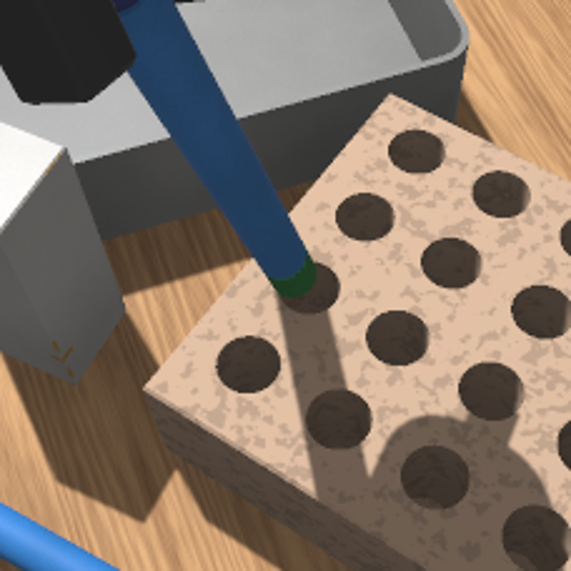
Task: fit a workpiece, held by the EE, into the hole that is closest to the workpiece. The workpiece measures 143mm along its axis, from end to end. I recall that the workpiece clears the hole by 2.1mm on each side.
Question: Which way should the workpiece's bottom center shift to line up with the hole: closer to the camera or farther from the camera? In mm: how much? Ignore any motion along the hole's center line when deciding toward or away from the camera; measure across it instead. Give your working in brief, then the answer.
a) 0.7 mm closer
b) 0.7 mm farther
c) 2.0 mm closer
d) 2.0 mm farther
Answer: Bottom at (294, 276), hole at (309, 287)
Gap along the axis ≈ 2.5 mm
Pushed straight in, it lands at (295, 281)
Its miss has a component of 6.3 px farther from the camera
Scale that way ≈ 3.08 px/mm
Offset = 6.3 / 3.08 = 2.0 mm
Answer: c
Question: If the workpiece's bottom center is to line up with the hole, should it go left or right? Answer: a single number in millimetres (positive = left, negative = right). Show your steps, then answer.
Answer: Bottom at (294, 276), hole at (309, 287)
Gap along the axis ≈ 2.5 mm
Pushed straight in, it lands at (295, 281)
Its miss has a component of 13.9 px left
Scale that way ≈ 3.63 px/mm
Offset = 13.9 / 3.63 = 3.8 mm
Answer: -3.8
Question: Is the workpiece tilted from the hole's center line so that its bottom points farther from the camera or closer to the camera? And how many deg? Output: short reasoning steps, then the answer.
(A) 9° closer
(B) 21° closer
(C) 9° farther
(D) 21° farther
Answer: Bottom at (294, 276)
50 mm back along its center line: (243, 192)
If it were straight, that would be at (287, 157)
The difference has a component of 28.1 px closer to the camera
At about 3.52 px/mm, that's 28.1 / 3.52 = 8.0 mm
Its back end leans asin(8.0 / 50) = 9° that way, so its bottom points farther from the camera
Answer: C
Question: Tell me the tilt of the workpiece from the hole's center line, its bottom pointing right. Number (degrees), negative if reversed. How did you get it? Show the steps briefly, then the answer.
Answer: Bottom at (294, 276)
50 mm back along its center line: (243, 192)
If it were straight, that would be at (287, 157)
The difference has a component of 45.5 px left
At about 4.44 px/mm, that's 45.5 / 4.44 = 10.2 mm
Its back end leans asin(10.2 / 50) = 12° that way, so its bottom points right
Answer: +12
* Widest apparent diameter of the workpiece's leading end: 40 px
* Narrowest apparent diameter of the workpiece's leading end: 36 px
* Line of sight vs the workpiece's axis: 26°
